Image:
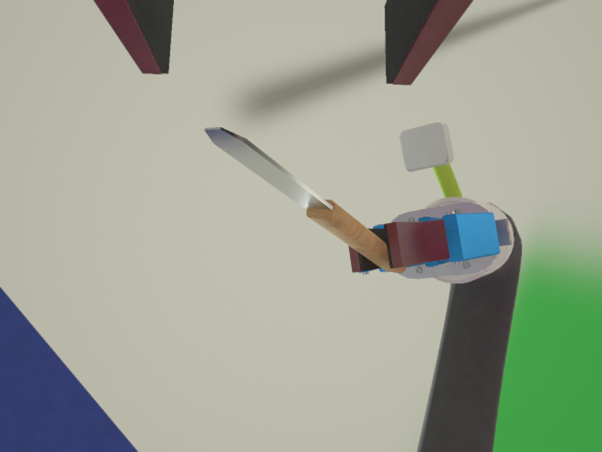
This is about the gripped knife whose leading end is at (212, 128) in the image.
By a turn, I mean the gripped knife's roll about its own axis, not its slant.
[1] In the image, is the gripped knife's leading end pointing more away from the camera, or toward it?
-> toward

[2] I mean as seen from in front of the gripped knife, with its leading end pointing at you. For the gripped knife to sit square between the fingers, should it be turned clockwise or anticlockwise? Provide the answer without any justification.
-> anticlockwise
